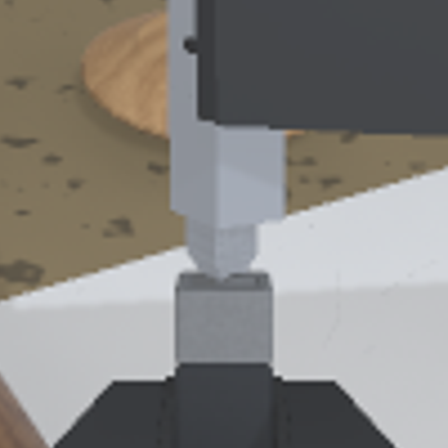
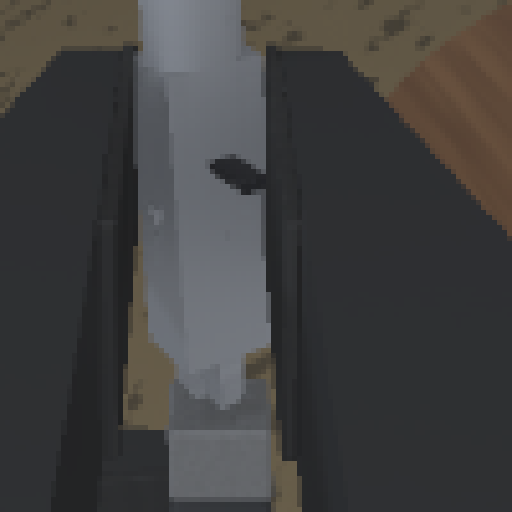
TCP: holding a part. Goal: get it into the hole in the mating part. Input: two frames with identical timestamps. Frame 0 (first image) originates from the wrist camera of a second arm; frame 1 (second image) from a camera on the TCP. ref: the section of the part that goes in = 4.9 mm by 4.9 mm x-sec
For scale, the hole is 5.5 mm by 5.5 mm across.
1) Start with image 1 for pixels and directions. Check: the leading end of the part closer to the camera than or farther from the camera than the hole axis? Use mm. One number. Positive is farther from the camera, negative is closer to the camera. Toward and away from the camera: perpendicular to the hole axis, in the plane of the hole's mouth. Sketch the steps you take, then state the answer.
Image 1: leading end at (225, 272), hole at (224, 280)
Image 2: leading end at (218, 396), hole at (219, 403)
Let g be the gap along the axis, d the offset away from image 1's camera, and s the offset to the right in image 1
s ≈ 0.2 mm
In image 1 it looks 0.7 mm out along the axis: 0.98 g + 0.21 d = 0.7
In image 2 it looks 0.0 mm across the axis (right is positive): 1.0 d = 0.0
Solving: g = 0.7 mm, d = 0.0 mm
=> 0.0
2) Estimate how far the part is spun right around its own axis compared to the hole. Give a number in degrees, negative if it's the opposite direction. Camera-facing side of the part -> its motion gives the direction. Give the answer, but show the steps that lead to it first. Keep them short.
Across its leading end, its midline runs from (208, 275) to (242, 270)
Matched to the hole, that would run from (206, 272) to (245, 272)
So it's rolled about 30° right
=> 30
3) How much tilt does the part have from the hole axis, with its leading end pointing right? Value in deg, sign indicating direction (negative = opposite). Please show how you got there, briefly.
Leading end at (225, 272)
10 mm back along its center line: (226, 156)
If it were straight, that would be at (225, 155)
The difference has a component of 0.3 px right
At about 12.03 px/mm, that's 0.3 / 12.03 = 0.0 mm
Its rear end leans asin(0.0 / 10) = 0° that way
=> 0
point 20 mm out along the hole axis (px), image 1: (224, 42)
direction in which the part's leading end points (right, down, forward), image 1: [0.00, 0.97, 0.25]
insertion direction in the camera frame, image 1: [0.00, 0.98, 0.21]
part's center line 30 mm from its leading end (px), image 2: (193, 44)
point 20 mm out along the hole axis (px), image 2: (214, 173)
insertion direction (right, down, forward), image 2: [0.03, 0.97, 0.25]
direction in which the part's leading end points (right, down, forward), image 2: [0.08, 0.96, 0.25]
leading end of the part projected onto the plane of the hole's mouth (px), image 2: (219, 404)
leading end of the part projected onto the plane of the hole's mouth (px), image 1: (225, 280)
